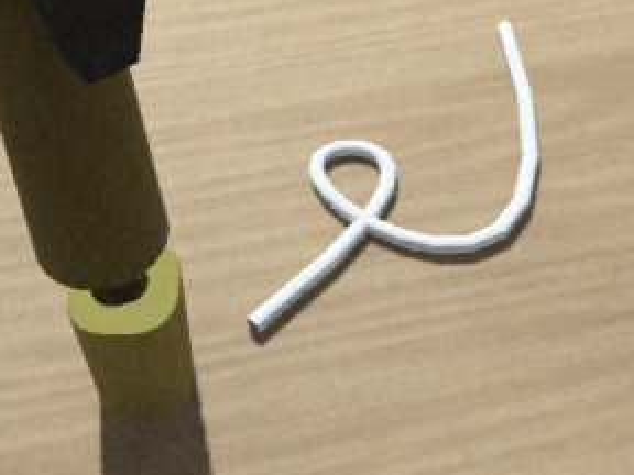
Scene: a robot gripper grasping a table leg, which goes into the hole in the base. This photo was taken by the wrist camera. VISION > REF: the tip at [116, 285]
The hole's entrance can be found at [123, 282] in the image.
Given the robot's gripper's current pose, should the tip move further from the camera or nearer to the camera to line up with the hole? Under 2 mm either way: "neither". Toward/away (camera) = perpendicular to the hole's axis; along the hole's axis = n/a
Further
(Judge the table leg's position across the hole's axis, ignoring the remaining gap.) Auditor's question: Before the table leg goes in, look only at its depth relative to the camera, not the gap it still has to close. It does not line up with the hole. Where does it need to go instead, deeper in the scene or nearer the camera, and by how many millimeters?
Deeper in the scene, 14.1 mm
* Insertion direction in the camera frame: [0.00, 0.69, 0.72]
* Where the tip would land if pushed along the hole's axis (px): [130, 337]
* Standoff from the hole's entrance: 20.4 mm
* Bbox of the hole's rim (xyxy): [99, 262, 148, 303]
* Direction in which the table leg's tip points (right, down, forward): [0.00, 0.69, 0.72]
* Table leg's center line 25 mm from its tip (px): [94, 203]
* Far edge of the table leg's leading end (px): [111, 266]
